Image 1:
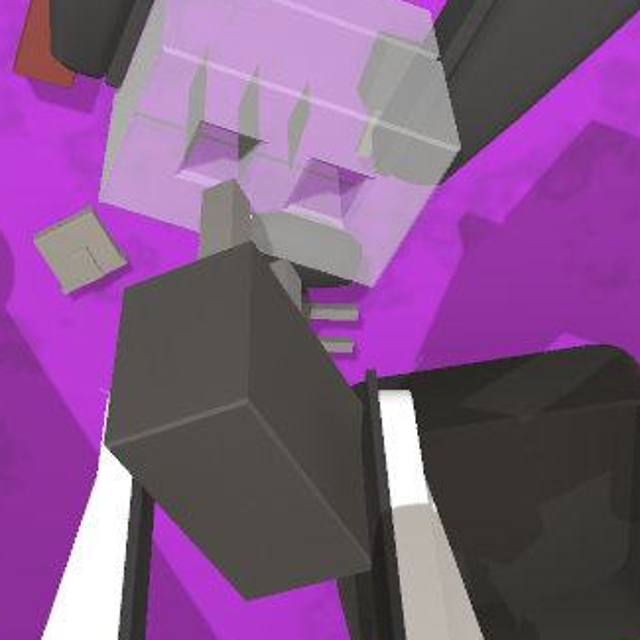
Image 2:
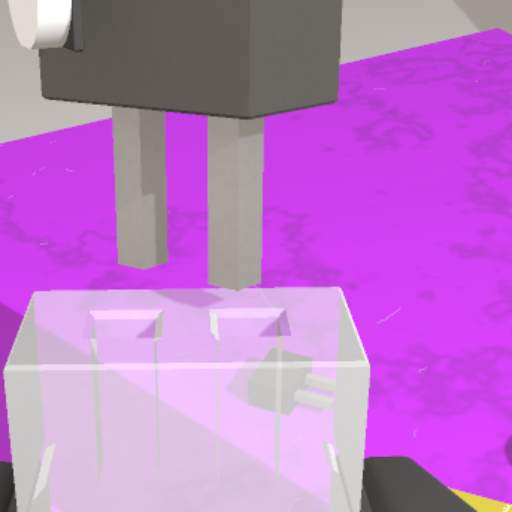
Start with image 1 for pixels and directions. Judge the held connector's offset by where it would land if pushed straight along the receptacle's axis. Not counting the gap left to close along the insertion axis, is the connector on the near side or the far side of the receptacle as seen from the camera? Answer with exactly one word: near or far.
far
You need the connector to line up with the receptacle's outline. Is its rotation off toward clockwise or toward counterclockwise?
It's off toward clockwise.
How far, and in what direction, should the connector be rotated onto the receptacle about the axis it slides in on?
40.8 degrees counterclockwise
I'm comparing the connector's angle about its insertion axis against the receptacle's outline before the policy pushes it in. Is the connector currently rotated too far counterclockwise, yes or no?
No.
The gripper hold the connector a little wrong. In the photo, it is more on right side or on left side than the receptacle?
Left side
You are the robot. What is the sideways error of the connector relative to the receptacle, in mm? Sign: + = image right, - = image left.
-2.4 mm
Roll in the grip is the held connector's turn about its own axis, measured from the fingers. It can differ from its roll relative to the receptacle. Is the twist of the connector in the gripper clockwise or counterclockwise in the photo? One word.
counterclockwise
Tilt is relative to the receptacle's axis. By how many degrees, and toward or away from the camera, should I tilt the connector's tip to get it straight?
2.7 degrees, away from the camera.
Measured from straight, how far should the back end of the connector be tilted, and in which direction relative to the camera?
2.7°, toward the camera
